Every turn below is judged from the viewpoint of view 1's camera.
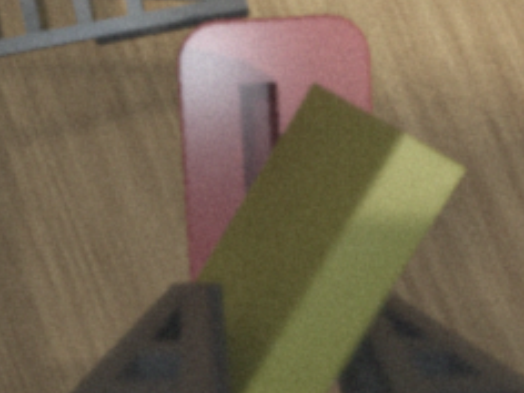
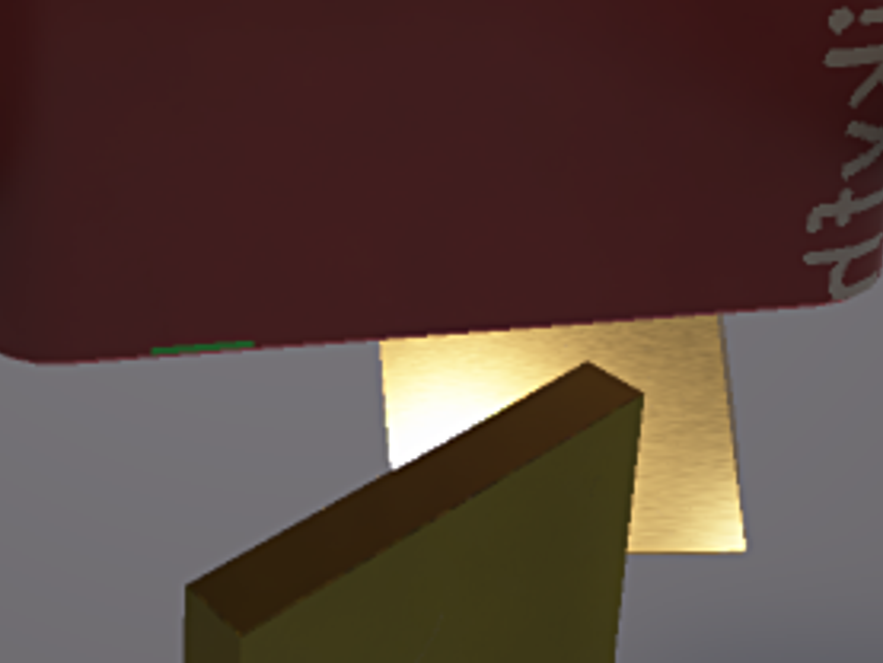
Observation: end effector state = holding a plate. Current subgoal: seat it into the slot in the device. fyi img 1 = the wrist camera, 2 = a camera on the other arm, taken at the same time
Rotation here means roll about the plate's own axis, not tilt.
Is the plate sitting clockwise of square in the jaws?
Yes
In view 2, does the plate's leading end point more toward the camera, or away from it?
Toward
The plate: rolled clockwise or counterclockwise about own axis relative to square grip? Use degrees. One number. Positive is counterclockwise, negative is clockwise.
-31
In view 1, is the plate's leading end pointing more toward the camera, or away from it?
Away
